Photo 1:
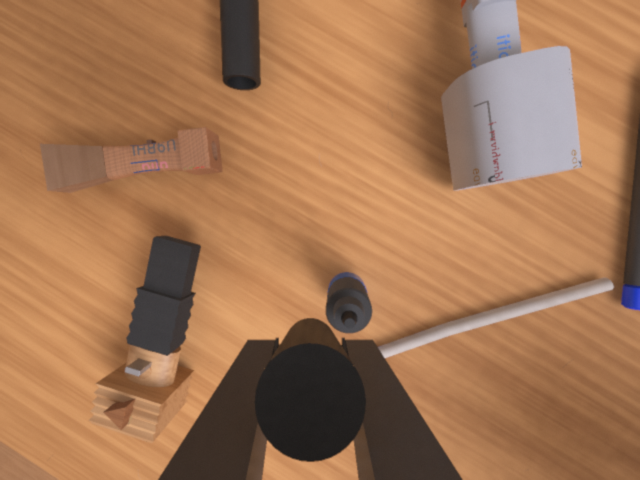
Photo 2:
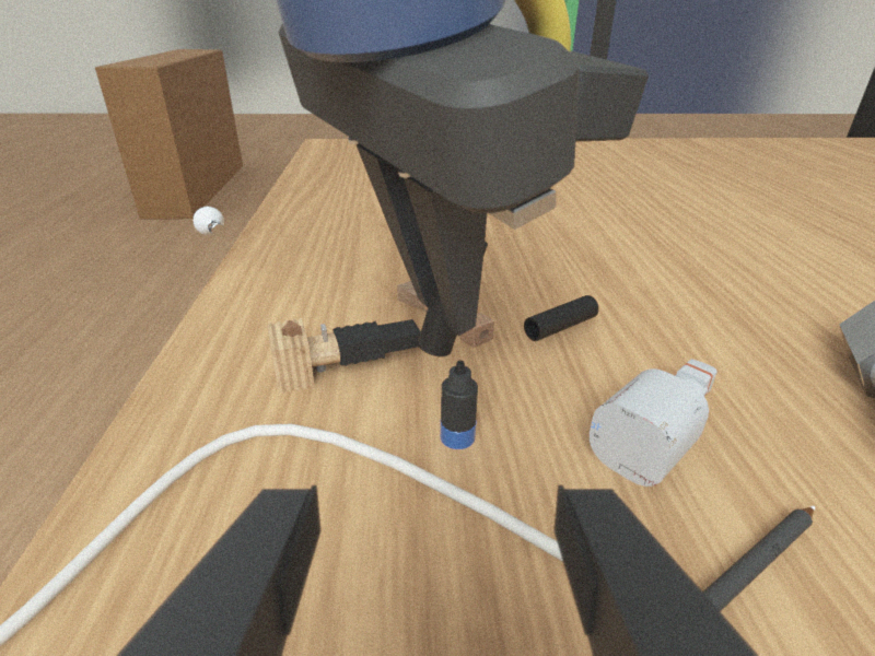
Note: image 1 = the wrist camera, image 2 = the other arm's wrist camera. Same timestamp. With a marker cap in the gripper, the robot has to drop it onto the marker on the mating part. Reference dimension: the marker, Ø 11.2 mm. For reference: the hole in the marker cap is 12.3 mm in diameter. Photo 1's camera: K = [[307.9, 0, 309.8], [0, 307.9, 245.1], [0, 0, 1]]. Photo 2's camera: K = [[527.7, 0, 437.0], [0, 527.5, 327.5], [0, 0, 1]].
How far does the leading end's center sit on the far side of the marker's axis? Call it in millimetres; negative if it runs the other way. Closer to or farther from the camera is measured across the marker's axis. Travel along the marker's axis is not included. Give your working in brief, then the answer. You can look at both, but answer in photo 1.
Photo 1: leading end at (310, 343), marker at (349, 323)
Photo 2: leading end at (434, 347), marker at (460, 362)
Let g be the gap along the axis, d the offset away from photo 1's camera, and s the offset to the right in photo 1
s ≈ -11.8 mm
In photo 1 it looks 5.5 mm out along the axis: 0.33 g + 0.93 d + 0.16 s = 5.5
In photo 2 it looks 6.2 mm out along the axis: 0.82 g - 0.32 d - 0.48 s = 6.2
Solving: g = 3.3 mm, d = 6.8 mm
Answer: 6.8

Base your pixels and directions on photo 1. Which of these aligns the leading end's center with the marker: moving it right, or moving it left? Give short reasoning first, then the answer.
Leading end at (310, 343), marker at (349, 323)
Gap along the axis ≈ 3.2 mm
Pushed straight on, it lands at (311, 339)
Its miss has a component of 36.9 px left
Scale that way ≈ 3.12 px/mm
Offset = 36.9 / 3.12 = 11.8 mm
Answer: right

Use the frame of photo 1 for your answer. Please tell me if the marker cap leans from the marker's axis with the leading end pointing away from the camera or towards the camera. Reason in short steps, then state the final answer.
If it were straight, the marker cap would be seen about 24° from end-on
It's seen about 8° from end-on
Its tail end leans 24 - 8 = 16° towards the camera, so its leading end points away from the camera
Answer: away

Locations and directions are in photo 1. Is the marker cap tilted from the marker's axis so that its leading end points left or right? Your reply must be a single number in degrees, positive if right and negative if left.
-4

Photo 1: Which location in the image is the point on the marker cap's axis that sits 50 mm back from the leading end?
(310, 394)

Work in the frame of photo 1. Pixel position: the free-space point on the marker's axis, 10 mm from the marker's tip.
(350, 335)

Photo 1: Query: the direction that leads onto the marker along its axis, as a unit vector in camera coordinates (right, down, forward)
[0.10, -0.09, 0.99]

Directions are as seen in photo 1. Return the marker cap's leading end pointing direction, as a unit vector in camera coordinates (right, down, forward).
[0.00, 0.16, 0.99]

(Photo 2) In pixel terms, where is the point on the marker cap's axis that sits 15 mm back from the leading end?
(443, 319)

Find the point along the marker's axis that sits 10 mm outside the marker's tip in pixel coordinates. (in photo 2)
(461, 343)

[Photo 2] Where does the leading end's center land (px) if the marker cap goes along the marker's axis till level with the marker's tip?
(434, 353)

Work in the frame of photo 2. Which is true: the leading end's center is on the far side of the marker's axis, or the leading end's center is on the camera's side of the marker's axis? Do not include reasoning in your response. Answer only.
far side

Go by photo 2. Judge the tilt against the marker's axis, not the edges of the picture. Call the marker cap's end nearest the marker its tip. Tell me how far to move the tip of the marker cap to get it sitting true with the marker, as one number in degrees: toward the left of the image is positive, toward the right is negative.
-15°
